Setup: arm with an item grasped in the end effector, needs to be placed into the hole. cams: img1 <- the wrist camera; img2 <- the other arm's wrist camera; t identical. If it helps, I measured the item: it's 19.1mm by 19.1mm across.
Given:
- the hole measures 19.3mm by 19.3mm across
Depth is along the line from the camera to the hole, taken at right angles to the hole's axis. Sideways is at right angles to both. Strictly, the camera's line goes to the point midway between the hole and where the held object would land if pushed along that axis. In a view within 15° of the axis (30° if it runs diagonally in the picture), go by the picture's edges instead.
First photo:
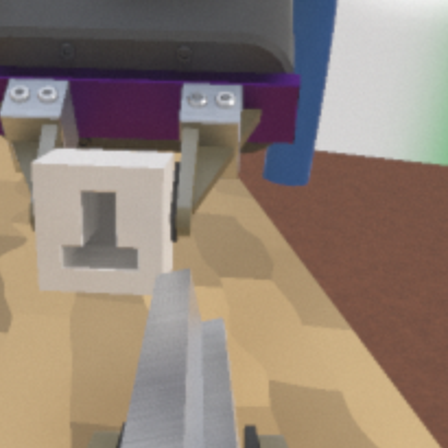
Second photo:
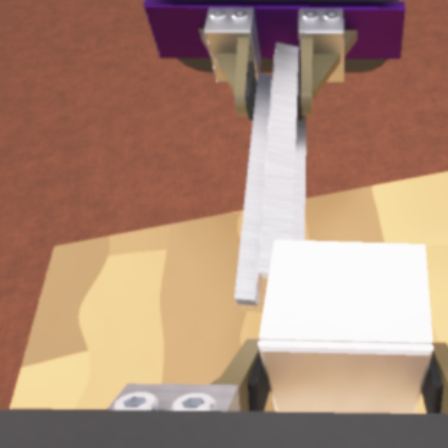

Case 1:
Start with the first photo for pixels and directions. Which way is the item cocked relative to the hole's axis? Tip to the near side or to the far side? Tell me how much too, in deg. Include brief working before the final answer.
Tip at [181, 307]
50 mm back along its center line: [176, 383]
If it were straight, that would be at [158, 394]
The difference has a component of 17.5 px to the near side
At about 4.89 px/mm, that's 17.5 / 4.89 = 3.6 mm
Its tail end leans asin(3.6 / 50) = 4° that way, so its tip points to the far side
So: 4° to the far side
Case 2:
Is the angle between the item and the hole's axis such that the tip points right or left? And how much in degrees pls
2° left
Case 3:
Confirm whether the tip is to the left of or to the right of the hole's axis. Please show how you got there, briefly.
Tip at [181, 307], hole at [99, 231]
Gap along the axis ≈ 8.7 mm
Pushed straight in, it lands at [184, 296]
Its miss has a component of 105.5 px right
Scale that way ≈ 4.01 px/mm
Offset = 105.5 / 4.01 = 26.3 mm
So: right
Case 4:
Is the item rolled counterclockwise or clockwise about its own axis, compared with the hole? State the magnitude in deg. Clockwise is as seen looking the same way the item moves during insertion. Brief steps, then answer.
Across its tip, its midline runs from [148, 314] to [215, 301]
Matched to the hole, that would run from [147, 306] to [216, 308]
So it's rolled about 13° counterclockwise
So: 13° counterclockwise
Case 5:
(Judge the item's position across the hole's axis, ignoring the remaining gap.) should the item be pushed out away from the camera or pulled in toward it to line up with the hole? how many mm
pulled in toward the camera, 5.3 mm
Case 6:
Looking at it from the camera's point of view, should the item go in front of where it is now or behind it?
front
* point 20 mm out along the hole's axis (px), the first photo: [82, 252]
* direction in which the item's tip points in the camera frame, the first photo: [-0.02, -0.36, 0.93]
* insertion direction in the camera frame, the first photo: [0.04, -0.40, 0.91]
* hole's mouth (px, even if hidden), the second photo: [349, 288]
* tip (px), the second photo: [271, 296]
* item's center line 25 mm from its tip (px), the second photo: [275, 227]
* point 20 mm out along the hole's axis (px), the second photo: [351, 228]
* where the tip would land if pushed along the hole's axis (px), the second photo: [267, 323]
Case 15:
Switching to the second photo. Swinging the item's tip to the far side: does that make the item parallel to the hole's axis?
no
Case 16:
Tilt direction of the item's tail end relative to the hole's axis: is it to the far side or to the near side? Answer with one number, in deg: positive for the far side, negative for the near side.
-2
